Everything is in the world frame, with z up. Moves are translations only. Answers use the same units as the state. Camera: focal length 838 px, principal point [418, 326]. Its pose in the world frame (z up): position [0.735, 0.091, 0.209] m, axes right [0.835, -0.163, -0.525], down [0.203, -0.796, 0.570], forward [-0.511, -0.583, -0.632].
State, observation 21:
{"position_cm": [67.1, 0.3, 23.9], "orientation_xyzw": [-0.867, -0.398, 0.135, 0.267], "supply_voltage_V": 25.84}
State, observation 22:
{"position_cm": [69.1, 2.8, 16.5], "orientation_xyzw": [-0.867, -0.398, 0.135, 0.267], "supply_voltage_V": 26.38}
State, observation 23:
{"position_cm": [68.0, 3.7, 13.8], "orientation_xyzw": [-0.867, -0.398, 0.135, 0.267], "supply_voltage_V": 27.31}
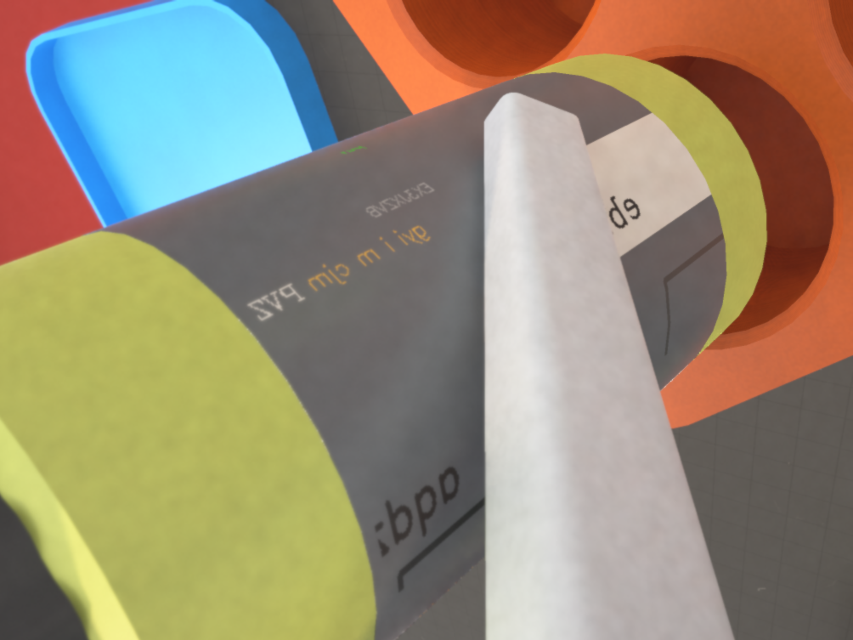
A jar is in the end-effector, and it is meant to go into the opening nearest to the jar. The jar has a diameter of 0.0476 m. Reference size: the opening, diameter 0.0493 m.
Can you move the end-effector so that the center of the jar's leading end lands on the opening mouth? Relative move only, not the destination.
[0.3, -0.9, -1.8]
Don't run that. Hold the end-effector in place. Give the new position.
[68.0, 3.7, 13.8]
